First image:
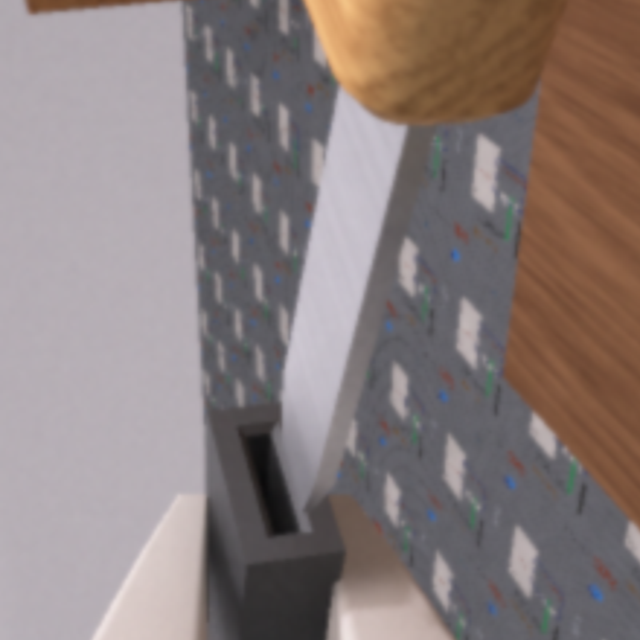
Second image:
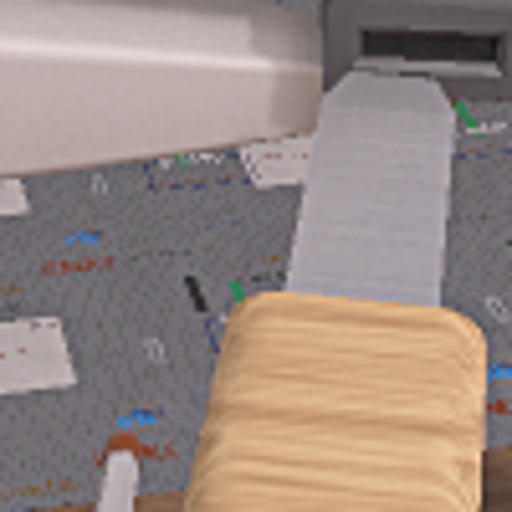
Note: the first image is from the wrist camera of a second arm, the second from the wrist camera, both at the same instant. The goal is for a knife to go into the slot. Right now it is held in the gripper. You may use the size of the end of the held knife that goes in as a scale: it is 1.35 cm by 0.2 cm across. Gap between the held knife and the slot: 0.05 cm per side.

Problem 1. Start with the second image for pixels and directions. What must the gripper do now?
Tilt the knife's back end 6° to the right, pivoting on its tip. Move the knife 4.2 mm to the right and 0.5 mm nearer to the camera. Then slide it straight in.

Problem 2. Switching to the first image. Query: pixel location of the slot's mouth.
(272, 477)

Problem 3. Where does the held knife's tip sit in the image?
(296, 476)

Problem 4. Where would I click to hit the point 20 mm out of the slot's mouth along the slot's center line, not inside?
(286, 338)

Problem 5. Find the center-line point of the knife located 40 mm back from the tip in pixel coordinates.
(371, 161)

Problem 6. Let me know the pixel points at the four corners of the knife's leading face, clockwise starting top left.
(282, 443), (292, 442), (311, 511), (301, 512)

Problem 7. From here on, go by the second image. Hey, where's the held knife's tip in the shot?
(392, 79)

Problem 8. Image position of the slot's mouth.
(429, 51)

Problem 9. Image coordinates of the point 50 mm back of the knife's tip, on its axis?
(354, 350)

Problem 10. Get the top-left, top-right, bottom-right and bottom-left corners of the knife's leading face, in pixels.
(350, 71), (435, 78), (434, 87), (349, 80)

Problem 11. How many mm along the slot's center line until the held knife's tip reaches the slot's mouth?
4.3 mm

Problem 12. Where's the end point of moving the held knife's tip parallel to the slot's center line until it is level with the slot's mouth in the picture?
(390, 61)

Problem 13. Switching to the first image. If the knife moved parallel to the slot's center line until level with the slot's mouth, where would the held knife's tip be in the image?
(293, 503)

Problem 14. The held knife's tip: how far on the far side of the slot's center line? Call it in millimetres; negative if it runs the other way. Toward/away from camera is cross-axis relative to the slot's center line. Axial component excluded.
-3.4

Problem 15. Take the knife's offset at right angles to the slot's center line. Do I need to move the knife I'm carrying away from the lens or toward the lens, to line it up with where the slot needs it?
I need to move it away from the lens.
